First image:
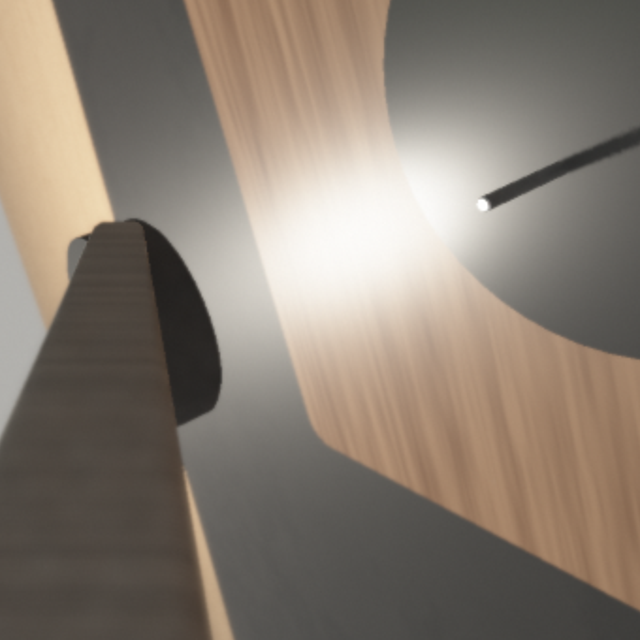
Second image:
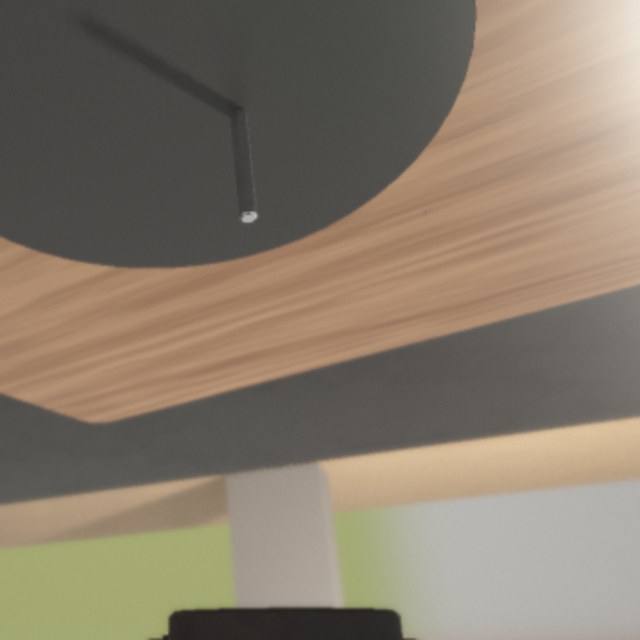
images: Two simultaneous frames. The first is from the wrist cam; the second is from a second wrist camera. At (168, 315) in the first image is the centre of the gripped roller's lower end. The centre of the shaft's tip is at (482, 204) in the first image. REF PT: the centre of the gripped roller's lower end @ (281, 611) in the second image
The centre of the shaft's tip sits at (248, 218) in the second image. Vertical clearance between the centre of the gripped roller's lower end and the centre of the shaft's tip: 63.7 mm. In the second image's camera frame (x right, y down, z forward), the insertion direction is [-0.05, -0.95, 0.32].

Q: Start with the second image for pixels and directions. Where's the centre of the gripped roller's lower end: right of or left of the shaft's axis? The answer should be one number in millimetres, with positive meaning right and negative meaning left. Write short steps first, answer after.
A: Leading end at (281, 611), shaft at (248, 218)
Gap along the axis ≈ 63.7 mm
Pushed straight on, it lands at (245, 241)
Its miss has a component of 4.7 px left
Scale that way ≈ 5.79 px/mm
Offset = 4.7 / 5.79 = 0.8 mm
Answer: -0.8
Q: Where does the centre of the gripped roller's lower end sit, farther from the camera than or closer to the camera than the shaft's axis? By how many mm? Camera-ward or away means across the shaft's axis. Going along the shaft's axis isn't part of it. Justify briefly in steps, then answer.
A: The second image: leading end at (281, 611), shaft at (248, 218)
The first image: leading end at (168, 315), shaft at (482, 204)
Let g be the gap along the axis, d the offset away from the second image's camera, and s the offset to the right in the second image
s ≈ -0.8 mm
In the second image it looks 56.9 mm out along the axis: 0.83 g + 0.55 d = 56.9
In the first image it looks -5.4 mm across the axis (down is positive): -0.7 d + 0.72 s = -5.4
Solving: g = 64.0 mm, d = 6.9 mm
Answer: 6.9 mm farther
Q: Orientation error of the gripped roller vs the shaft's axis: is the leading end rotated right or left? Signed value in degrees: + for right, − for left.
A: 3
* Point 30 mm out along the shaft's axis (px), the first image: (357, 263)
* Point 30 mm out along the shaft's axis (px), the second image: (264, 384)
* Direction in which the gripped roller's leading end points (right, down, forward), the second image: [0.00, -0.95, 0.32]
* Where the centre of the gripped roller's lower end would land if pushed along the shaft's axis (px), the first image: (454, 187)
